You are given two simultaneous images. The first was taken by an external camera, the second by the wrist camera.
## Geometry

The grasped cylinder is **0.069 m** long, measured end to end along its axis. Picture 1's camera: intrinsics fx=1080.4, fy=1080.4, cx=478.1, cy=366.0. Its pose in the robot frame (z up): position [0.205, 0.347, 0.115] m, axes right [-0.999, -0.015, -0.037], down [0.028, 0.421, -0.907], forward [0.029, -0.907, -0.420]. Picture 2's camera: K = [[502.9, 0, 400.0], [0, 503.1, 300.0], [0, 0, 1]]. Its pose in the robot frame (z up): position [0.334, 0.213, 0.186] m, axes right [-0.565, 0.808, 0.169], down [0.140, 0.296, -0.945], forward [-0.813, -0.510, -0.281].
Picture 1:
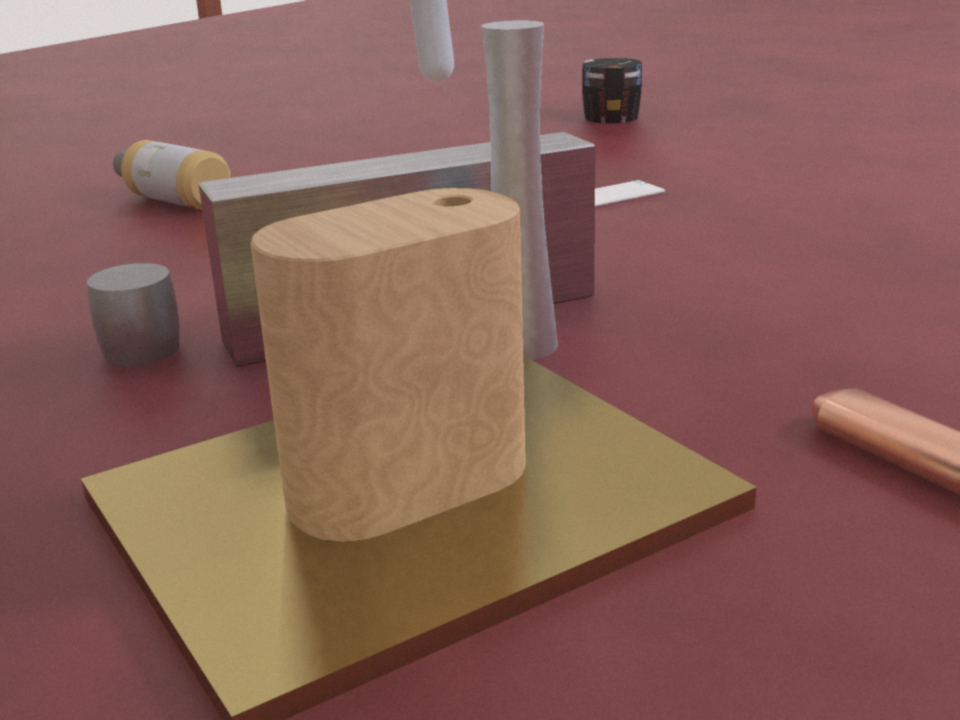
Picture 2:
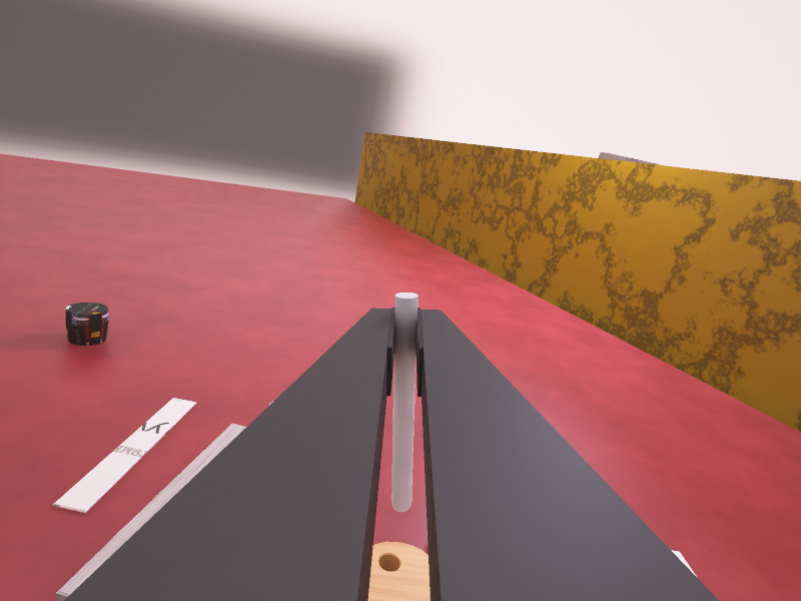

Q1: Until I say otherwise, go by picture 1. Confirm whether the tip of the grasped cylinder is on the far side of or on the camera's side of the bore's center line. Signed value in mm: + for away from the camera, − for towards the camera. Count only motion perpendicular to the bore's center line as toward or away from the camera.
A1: -0.9

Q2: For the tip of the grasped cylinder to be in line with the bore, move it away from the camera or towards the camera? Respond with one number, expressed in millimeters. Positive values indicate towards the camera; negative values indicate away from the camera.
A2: -0.9

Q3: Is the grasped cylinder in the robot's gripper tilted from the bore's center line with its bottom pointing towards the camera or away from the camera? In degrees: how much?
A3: 7° towards

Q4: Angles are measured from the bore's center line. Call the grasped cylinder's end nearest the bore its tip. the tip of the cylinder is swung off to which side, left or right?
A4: right

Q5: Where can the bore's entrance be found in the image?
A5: (452, 200)

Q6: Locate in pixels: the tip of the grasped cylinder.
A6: (438, 81)

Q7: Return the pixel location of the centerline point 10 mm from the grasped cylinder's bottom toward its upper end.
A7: (431, 22)

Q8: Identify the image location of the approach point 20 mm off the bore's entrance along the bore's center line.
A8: (446, 91)

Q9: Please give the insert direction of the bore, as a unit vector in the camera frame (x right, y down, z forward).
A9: [0.04, 0.91, 0.42]

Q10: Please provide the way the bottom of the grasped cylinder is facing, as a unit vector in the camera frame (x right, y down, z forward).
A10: [0.12, 0.95, 0.30]

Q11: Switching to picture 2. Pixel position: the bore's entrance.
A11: (389, 561)

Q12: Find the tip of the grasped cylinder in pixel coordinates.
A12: (401, 509)

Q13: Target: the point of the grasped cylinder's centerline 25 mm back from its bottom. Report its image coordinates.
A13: (403, 438)

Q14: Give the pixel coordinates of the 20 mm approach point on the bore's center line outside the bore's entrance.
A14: (400, 511)

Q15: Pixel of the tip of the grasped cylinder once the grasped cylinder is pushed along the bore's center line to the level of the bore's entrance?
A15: (389, 565)

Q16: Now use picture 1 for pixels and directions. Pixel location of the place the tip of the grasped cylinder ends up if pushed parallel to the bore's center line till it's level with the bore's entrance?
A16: (445, 202)

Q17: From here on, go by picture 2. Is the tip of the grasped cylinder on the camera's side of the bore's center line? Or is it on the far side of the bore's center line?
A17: camera's side

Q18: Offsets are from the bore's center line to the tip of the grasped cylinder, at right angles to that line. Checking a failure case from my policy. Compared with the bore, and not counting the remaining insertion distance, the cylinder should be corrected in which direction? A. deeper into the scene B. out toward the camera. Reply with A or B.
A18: A

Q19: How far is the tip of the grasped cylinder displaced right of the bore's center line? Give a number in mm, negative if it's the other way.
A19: +0.3
